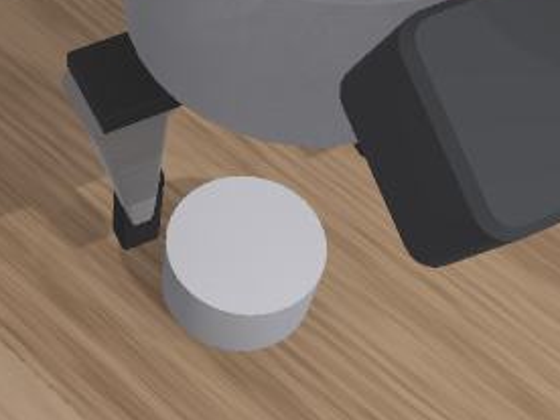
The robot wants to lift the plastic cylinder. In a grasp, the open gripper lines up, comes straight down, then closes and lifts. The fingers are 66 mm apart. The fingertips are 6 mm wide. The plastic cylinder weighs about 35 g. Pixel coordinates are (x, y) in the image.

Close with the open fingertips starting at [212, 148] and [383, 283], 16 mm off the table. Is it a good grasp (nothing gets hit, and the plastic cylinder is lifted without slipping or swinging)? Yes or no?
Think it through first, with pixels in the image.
Way in: clear.
The fingers overlap it by 8 mm from their tips.
They only catch its edge, so the first finger pushes it aside.
Answer: No
